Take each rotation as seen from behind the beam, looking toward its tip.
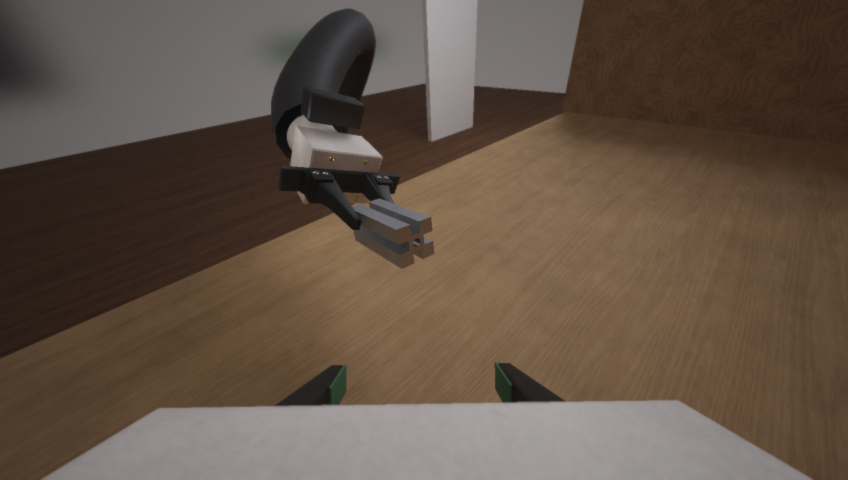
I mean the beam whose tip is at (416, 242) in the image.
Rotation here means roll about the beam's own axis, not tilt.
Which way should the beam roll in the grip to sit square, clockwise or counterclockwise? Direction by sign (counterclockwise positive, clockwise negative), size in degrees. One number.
+15.7
